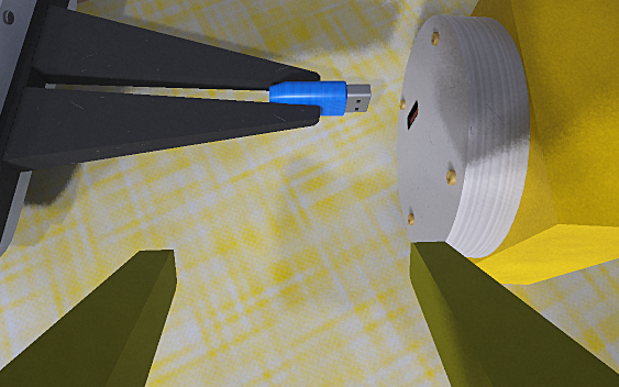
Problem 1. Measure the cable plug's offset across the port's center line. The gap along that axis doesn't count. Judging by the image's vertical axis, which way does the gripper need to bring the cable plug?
Down
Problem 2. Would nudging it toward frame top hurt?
Yes
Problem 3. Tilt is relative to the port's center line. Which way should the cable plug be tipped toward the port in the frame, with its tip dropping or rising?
dropping
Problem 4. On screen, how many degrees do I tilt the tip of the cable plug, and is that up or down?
3°, down
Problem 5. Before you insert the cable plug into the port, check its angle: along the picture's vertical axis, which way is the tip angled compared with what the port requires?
Up
